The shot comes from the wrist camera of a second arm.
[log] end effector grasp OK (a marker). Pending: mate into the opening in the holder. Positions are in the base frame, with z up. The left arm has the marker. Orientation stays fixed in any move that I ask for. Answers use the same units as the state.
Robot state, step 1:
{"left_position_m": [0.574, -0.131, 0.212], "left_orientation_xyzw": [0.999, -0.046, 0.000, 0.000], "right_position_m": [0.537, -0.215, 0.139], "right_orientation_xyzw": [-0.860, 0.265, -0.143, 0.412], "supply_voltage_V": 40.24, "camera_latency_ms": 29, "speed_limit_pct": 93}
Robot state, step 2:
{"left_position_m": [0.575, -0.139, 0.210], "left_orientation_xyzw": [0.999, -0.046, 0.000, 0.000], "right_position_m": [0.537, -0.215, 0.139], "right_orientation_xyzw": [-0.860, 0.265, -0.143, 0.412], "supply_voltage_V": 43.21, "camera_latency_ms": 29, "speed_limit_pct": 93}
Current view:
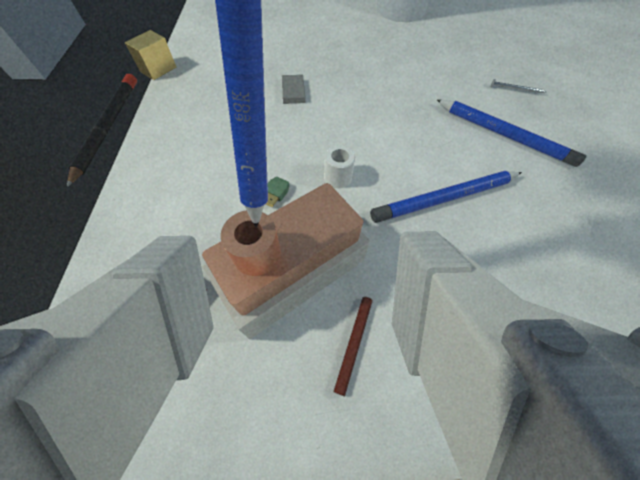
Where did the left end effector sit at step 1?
[0.574, -0.131, 0.212]
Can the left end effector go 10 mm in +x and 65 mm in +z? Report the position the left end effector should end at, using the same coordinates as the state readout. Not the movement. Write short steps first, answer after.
Now at [0.575, -0.139, 0.210]
Move by [0.010, 0.000, 0.065]
x: 0.575 + 0.010 = 0.585
y: -0.139 + 0.000 = -0.139
z: 0.210 + 0.065 = 0.275
Final answer: [0.585, -0.139, 0.275]
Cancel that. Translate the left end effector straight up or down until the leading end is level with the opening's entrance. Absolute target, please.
[0.575, -0.139, 0.208]
